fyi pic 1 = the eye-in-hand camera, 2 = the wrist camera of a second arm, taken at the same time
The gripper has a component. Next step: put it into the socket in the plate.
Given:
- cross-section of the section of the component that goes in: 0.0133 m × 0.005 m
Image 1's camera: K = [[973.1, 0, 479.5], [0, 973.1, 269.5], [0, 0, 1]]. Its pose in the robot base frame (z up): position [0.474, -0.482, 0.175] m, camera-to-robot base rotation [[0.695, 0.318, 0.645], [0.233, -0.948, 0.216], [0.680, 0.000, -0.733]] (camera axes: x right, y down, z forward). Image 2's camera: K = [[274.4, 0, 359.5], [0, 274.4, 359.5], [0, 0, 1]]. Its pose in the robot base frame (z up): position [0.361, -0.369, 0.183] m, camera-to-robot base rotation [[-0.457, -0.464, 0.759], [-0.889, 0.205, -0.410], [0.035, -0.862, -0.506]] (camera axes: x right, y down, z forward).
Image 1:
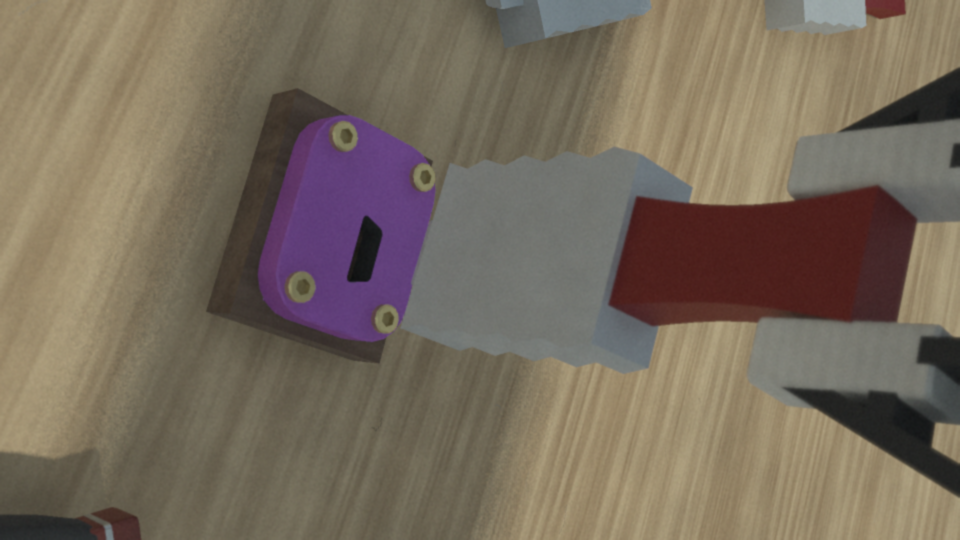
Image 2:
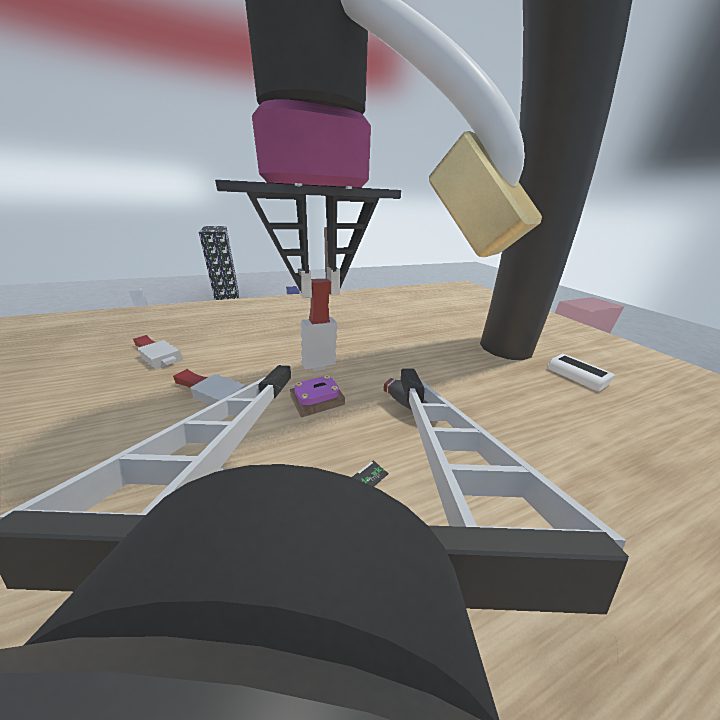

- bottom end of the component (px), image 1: [429, 256]
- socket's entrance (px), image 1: [366, 251]
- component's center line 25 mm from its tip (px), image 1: [518, 258]
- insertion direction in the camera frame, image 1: [-0.68, 0.00, 0.73]
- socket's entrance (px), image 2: [319, 384]
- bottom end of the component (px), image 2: [318, 369]
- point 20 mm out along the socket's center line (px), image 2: [318, 368]
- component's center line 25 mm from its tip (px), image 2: [318, 347]
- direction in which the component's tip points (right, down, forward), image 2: [-0.09, 0.85, 0.52]
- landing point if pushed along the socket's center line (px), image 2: [319, 383]
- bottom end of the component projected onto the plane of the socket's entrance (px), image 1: [374, 257]

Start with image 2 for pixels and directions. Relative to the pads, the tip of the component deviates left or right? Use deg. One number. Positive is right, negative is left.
-2.6

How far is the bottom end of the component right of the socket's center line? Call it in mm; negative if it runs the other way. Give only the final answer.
0

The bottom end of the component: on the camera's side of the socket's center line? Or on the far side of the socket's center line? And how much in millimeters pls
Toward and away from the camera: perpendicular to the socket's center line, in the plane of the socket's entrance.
2 mm to the far side

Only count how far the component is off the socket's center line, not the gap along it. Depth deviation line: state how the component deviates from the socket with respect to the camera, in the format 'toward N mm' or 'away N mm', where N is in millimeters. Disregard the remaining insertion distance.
away 2 mm

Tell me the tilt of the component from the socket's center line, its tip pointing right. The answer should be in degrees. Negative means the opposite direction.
-3.1

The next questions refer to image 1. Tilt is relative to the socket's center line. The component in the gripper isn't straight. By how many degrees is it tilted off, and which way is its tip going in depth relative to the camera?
3.4°, tip away from the camera

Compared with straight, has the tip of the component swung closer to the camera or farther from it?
farther
